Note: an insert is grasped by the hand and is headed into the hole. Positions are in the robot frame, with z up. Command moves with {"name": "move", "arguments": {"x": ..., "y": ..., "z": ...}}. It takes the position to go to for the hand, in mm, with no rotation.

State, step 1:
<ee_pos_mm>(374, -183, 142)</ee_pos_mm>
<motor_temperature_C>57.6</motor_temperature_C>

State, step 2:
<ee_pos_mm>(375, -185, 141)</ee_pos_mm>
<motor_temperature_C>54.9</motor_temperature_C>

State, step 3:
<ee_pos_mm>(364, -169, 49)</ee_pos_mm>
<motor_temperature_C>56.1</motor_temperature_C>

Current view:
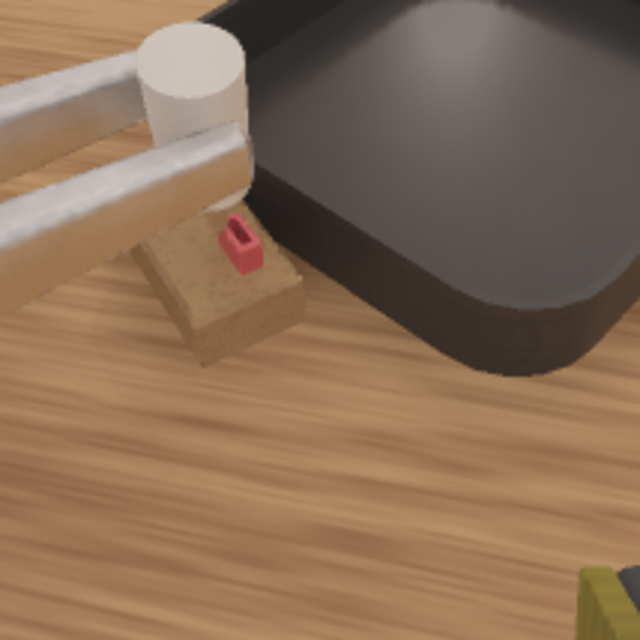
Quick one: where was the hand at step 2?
(375, -185, 141)

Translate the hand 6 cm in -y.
{"name": "move", "arguments": {"x": 364, "y": -229, "z": 49}}
